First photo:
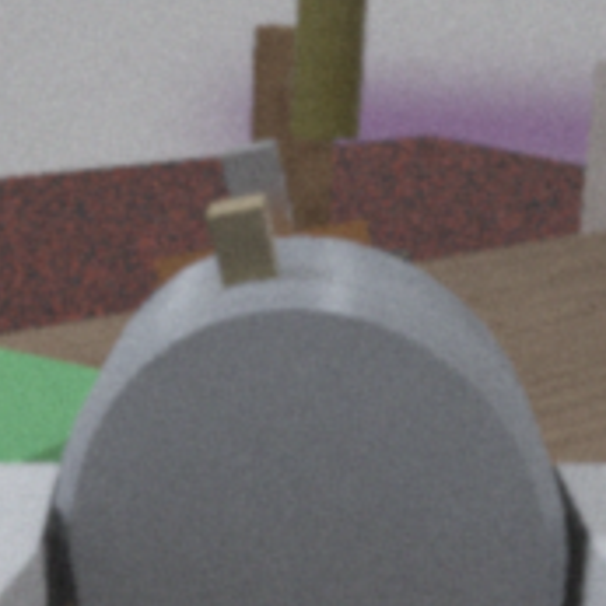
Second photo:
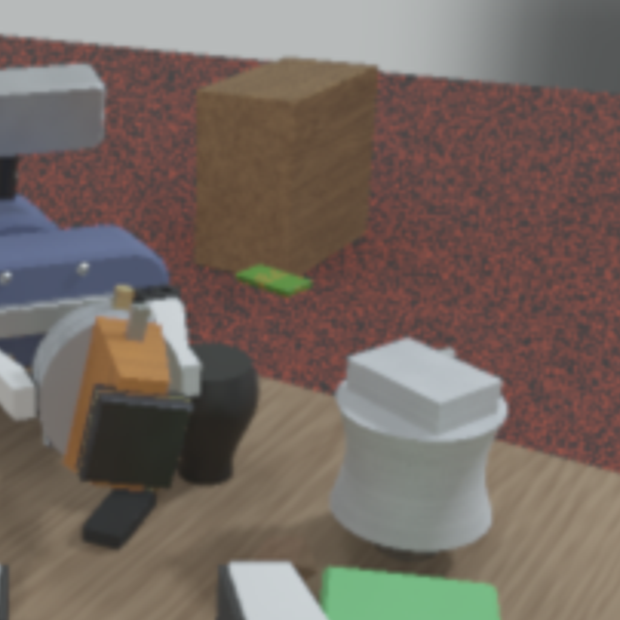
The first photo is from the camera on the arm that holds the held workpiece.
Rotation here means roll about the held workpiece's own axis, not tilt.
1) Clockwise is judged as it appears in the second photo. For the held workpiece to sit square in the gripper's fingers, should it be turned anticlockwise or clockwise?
Anticlockwise
